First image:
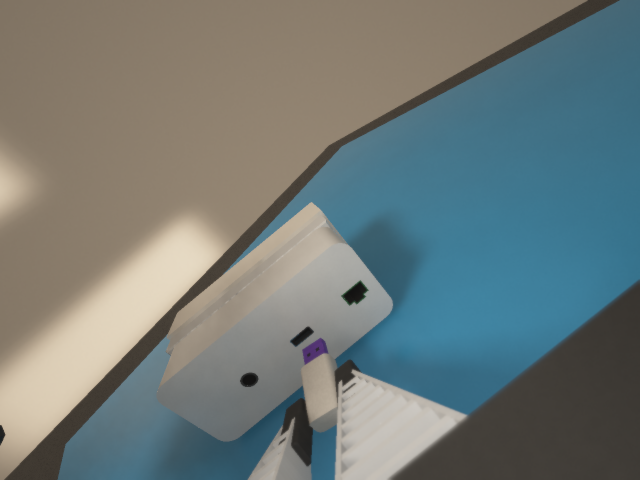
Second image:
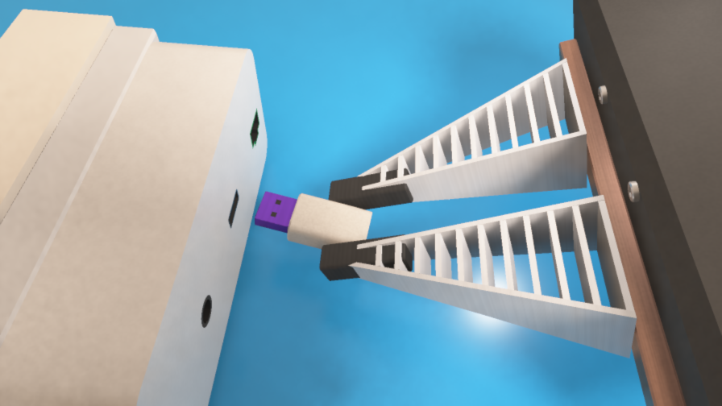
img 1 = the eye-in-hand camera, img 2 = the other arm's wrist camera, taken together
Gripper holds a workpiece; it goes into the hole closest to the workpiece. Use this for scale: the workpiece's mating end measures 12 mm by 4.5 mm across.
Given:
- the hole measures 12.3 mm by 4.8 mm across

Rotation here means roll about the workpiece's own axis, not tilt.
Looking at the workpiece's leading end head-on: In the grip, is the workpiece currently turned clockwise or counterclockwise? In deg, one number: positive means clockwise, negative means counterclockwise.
0.4
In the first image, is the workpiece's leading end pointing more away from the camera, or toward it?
away
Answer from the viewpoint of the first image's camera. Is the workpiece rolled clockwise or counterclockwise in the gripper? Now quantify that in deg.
counterclockwise, 0.4°
